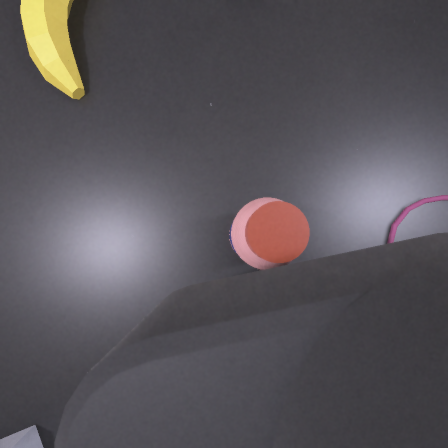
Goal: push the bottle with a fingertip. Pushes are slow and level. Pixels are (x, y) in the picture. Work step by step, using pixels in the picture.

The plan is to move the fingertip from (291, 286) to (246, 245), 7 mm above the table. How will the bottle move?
Center of mass: (261, 234)
The push is 7 mm up, and the edge of the base is 20 mm past the center of mass.
Tipping takes table friction over about 2.9, and most tables have less.
Answer: It slides along, and stays upright.
